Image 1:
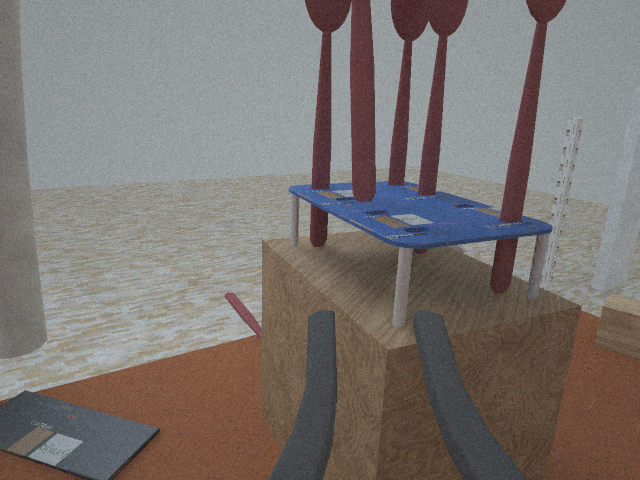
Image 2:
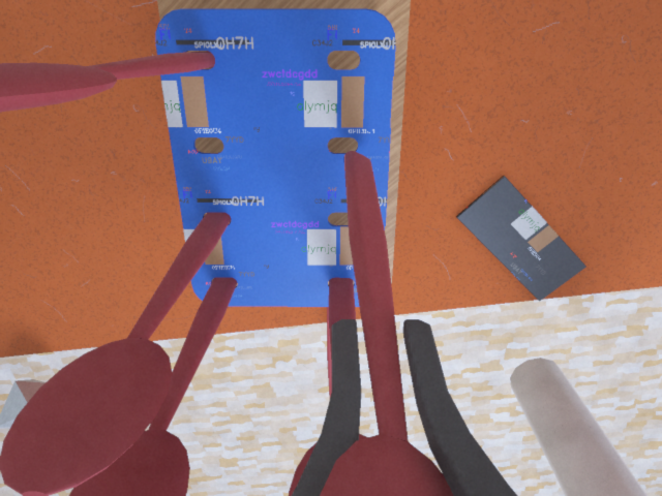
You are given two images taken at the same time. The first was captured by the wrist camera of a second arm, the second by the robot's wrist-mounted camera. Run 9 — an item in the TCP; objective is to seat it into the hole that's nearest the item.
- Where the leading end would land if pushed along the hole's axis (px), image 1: x=363, y=211
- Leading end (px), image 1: x=364, y=201
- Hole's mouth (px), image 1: x=377, y=212
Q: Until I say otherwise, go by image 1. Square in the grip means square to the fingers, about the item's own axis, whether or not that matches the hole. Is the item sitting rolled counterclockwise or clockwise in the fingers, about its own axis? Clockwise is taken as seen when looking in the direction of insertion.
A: Clockwise
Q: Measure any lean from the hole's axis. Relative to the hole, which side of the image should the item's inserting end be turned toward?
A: Left
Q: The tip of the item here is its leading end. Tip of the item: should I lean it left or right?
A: Left.
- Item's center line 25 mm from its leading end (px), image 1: x=363, y=146
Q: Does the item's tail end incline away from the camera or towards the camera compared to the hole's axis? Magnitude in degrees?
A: 7° away
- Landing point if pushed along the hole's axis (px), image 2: x=356, y=153
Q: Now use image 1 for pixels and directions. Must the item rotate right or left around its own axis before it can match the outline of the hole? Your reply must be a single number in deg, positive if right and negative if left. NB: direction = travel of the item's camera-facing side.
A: 26
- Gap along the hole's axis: 0.0049 m
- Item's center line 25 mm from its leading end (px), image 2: x=360, y=185
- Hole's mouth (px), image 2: x=342, y=145
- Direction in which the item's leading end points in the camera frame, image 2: [0.00, -0.55, 0.83]
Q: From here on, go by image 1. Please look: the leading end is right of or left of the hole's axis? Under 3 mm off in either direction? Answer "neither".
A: Left
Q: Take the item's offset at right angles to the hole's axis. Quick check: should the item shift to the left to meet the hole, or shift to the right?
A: It should shift to the right.
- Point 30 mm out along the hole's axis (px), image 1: x=382, y=146
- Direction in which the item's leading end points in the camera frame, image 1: [0.03, 0.99, 0.15]
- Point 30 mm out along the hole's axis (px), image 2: x=344, y=165
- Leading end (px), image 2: x=357, y=156
